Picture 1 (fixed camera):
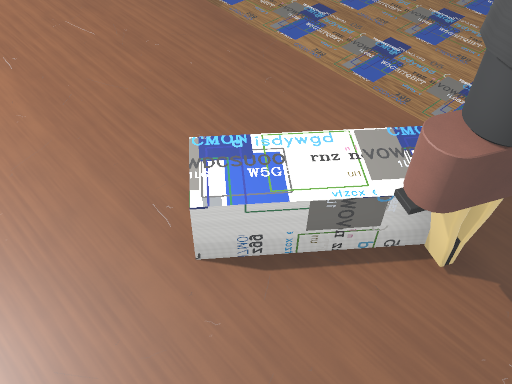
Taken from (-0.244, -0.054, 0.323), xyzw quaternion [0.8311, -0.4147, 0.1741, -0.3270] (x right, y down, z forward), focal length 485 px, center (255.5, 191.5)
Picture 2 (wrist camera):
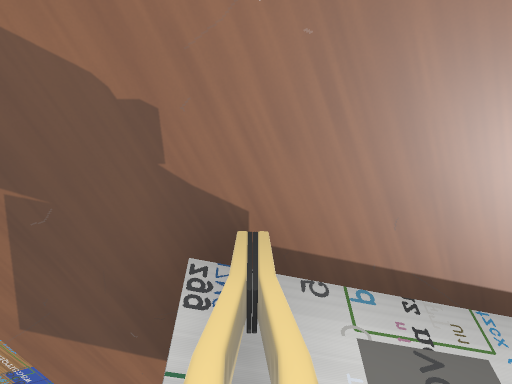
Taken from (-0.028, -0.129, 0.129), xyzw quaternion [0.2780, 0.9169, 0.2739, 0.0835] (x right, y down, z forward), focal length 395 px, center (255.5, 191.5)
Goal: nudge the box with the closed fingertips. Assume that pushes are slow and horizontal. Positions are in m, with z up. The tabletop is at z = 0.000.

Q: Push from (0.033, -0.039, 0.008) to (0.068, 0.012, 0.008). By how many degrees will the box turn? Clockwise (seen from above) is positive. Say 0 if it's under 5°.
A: -23
